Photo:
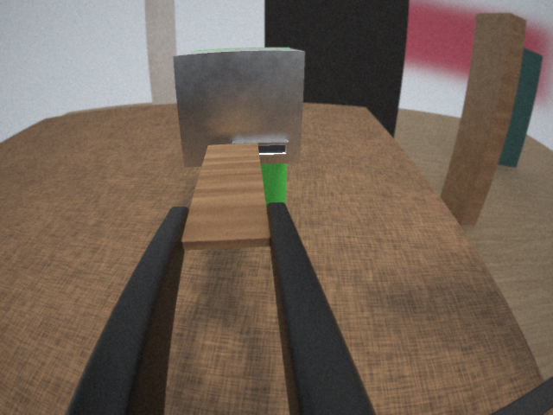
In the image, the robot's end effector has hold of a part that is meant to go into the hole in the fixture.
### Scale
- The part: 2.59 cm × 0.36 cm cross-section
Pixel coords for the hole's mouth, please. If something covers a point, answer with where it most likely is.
(260, 149)
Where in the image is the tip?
(233, 146)
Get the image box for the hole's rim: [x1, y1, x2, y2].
[235, 145, 285, 154]
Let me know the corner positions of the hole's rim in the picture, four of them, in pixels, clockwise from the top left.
(235, 146), (285, 145), (285, 153), (235, 154)
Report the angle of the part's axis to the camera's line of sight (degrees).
21 deg
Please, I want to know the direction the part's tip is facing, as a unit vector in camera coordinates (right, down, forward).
[-0.10, -0.54, 0.84]
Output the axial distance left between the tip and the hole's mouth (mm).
2.6 mm
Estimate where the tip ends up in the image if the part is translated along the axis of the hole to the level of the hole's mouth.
(233, 145)
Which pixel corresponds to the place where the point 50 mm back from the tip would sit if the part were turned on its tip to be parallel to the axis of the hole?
(228, 194)
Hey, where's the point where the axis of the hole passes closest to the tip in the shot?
(260, 151)
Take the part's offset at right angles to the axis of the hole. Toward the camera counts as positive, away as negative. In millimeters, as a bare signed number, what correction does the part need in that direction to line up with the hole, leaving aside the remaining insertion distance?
-3.1
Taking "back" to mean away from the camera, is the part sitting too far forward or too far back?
too far forward
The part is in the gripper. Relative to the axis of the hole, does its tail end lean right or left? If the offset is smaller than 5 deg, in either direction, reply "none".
none
